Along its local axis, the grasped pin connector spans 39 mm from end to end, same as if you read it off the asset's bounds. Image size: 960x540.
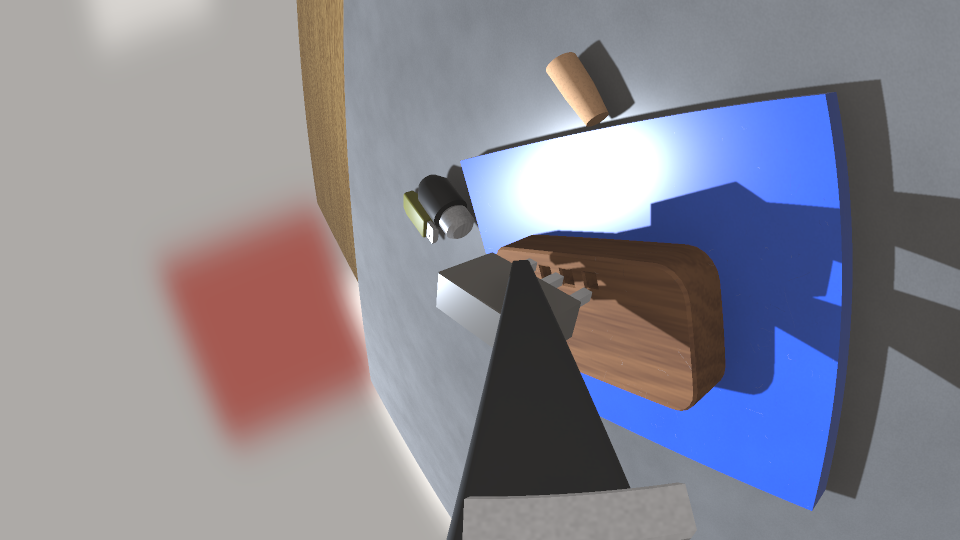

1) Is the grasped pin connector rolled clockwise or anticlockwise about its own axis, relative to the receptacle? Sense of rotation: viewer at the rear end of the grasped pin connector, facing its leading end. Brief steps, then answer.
Across its leading end, its midline runs from (528, 262) to (591, 296)
Matched to the receptacle, that would run from (529, 277) to (592, 280)
So it's rolled about 25° clockwise
Final answer: clockwise

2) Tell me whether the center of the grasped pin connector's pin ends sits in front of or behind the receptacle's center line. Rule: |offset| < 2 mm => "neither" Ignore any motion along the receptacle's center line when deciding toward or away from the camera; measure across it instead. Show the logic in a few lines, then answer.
Leading end at (558, 278), receptacle at (566, 277)
Gap along the axis ≈ 3.0 mm
Pushed straight in, it lands at (565, 275)
Its miss has a component of 0.8 px away from the viewer
Scale that way ≈ 1.63 px/mm
Offset = 0.8 / 1.63 = 0.5 mm
Final answer: neither

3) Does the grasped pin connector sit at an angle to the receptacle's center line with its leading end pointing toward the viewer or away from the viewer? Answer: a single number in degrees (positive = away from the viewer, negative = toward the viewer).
15

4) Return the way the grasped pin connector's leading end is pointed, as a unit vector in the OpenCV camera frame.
[0.71, -0.28, 0.64]

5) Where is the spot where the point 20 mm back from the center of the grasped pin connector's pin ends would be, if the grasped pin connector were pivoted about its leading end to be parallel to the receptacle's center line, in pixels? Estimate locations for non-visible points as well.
(512, 301)

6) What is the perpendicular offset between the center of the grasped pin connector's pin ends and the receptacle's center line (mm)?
1.0

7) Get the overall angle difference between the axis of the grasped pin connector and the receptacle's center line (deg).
15
